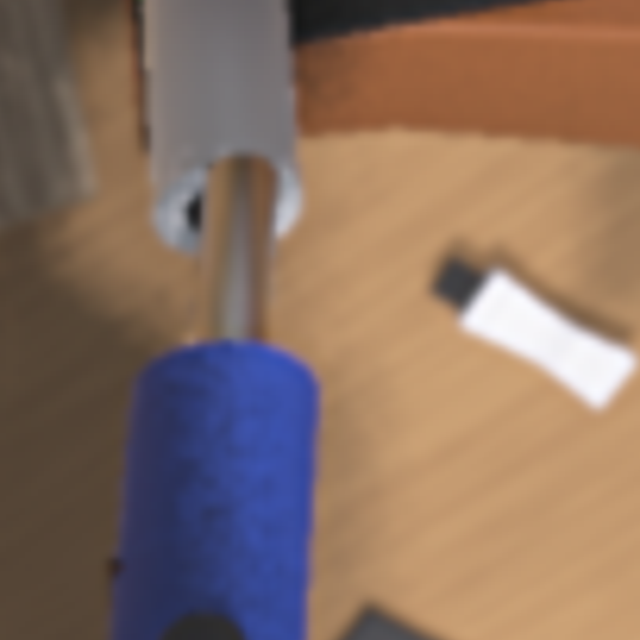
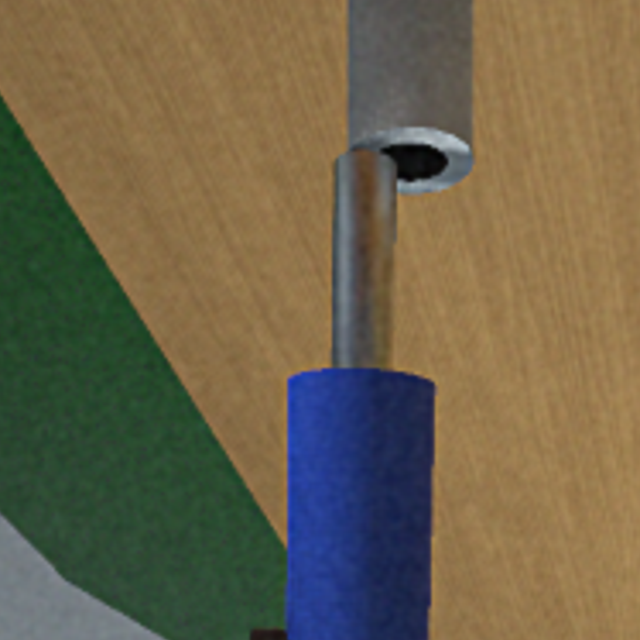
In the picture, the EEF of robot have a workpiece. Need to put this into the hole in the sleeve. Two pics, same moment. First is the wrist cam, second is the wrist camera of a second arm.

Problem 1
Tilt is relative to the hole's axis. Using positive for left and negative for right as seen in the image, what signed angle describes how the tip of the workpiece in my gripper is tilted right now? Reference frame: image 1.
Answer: -6.9°

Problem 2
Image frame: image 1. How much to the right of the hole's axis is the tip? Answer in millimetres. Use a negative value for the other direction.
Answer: +0.9

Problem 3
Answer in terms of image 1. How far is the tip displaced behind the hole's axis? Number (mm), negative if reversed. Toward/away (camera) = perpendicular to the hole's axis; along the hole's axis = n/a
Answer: -3.1

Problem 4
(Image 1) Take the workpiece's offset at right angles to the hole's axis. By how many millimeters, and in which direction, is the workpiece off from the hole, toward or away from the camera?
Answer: 3.1 mm toward the camera

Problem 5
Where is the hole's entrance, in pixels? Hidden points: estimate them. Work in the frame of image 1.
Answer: [227, 209]

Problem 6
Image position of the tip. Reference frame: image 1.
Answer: [241, 178]

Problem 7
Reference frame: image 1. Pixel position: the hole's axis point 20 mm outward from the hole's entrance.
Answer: [248, 502]

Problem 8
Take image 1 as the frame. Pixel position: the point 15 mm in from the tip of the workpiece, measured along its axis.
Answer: [224, 399]

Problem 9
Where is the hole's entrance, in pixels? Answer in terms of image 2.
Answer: [410, 162]

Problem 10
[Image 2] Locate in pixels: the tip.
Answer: [365, 162]

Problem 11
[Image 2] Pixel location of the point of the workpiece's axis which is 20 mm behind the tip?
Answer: [360, 459]

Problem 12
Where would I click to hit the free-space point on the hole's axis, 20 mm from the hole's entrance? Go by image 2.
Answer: [411, 449]

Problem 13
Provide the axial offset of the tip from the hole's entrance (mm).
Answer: 0.4

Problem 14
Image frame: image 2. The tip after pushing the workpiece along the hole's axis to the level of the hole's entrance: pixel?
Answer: [365, 156]

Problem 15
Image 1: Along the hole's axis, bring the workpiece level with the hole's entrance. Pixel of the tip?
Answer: [240, 172]

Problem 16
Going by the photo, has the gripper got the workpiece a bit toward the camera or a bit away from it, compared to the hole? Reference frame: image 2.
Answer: A bit toward the camera, 0.7 mm.

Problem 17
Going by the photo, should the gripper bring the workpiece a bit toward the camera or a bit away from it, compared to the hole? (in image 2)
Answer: A bit away from the camera, 0.7 mm.
